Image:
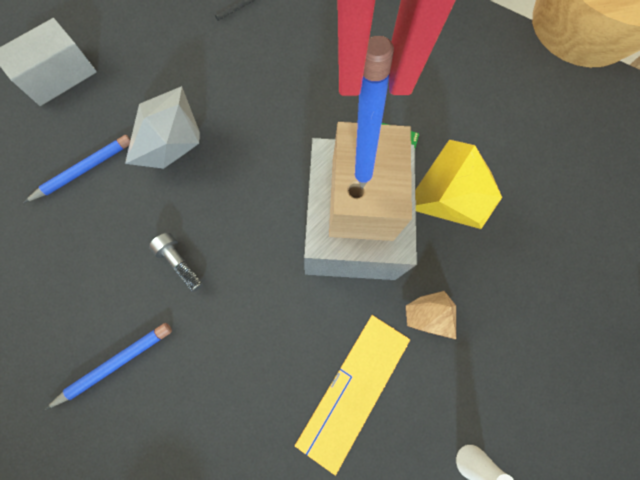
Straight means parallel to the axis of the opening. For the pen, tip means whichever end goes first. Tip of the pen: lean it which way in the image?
Left
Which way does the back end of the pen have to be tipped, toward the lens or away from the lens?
Away from the lens
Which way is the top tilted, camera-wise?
Toward the camera.
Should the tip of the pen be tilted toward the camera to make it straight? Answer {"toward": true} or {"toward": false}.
{"toward": true}
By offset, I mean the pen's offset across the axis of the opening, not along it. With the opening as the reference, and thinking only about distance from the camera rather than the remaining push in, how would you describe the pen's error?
Closer to the camera than the target
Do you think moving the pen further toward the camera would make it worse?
Yes
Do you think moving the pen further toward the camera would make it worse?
Yes
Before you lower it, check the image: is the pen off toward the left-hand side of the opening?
No
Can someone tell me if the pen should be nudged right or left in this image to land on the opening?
It should be nudged left.
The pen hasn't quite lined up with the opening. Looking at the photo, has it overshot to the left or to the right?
It has overshot to the right.
